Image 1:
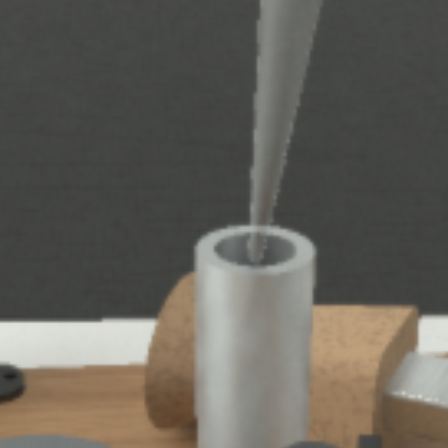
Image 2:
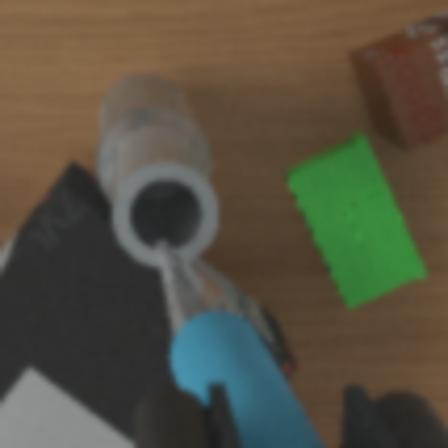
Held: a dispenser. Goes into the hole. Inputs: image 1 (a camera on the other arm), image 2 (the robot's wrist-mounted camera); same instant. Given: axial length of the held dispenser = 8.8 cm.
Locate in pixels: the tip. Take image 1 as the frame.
(255, 260)
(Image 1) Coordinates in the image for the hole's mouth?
(255, 249)
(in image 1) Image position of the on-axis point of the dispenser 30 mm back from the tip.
(283, 52)
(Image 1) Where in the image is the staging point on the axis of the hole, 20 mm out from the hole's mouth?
(257, 111)
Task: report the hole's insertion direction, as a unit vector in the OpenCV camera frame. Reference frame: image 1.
[-0.04, 0.88, 0.46]
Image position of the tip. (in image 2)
(162, 245)
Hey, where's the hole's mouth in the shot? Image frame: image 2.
(165, 215)
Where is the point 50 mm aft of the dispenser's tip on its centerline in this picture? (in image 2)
(221, 365)
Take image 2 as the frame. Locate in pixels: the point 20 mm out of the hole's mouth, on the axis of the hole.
(171, 242)
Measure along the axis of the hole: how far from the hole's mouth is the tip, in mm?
0 mm
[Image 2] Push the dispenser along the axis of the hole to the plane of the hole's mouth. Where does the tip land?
(162, 244)
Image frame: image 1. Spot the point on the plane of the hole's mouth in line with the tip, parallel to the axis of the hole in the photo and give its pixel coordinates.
(255, 263)
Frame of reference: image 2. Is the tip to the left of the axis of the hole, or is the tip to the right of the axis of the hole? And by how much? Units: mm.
0 mm
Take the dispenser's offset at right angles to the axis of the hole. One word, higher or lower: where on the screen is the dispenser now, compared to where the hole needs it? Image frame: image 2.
lower
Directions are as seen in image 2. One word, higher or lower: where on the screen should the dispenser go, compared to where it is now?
higher
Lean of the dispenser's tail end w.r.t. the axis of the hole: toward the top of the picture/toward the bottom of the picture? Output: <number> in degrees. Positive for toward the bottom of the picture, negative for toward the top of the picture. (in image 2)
4
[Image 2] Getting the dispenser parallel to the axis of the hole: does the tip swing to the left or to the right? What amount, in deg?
Right, 6°
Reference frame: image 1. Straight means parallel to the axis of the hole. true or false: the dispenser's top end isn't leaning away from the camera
true
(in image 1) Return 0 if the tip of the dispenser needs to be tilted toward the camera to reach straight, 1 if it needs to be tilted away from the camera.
0
